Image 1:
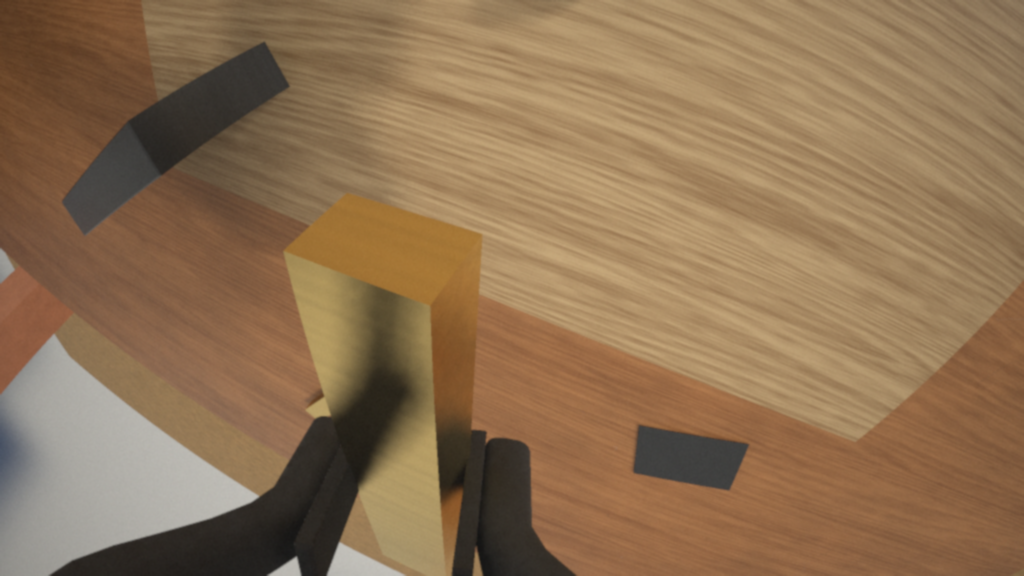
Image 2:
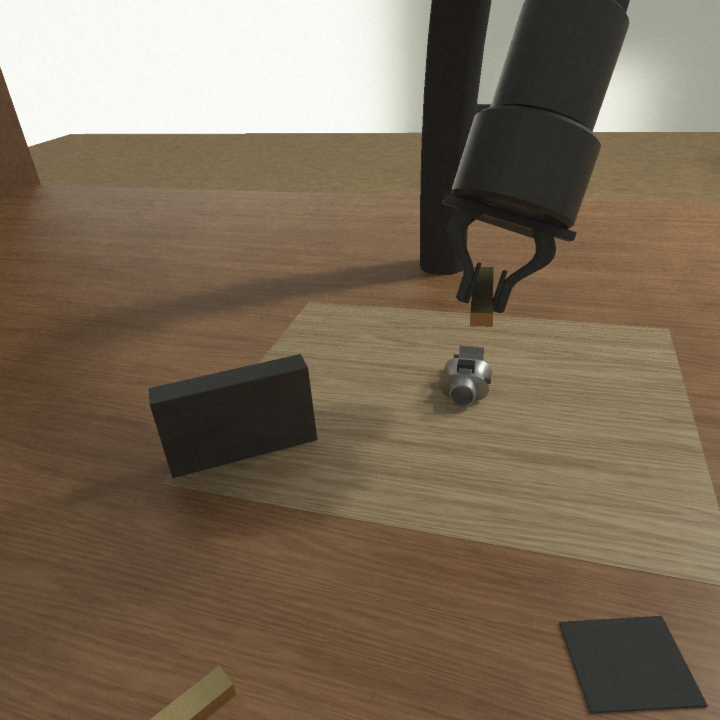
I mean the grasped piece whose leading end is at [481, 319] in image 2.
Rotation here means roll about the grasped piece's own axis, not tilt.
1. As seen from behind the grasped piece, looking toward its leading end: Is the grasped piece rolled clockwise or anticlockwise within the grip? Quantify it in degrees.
18° clockwise
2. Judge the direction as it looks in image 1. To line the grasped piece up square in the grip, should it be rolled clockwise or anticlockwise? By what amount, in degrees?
18° anticlockwise
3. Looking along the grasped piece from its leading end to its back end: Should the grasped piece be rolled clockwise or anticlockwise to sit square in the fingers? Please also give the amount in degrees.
18° clockwise
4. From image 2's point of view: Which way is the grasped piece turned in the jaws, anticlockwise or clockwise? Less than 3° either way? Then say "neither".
Anticlockwise
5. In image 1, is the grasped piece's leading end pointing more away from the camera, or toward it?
Away
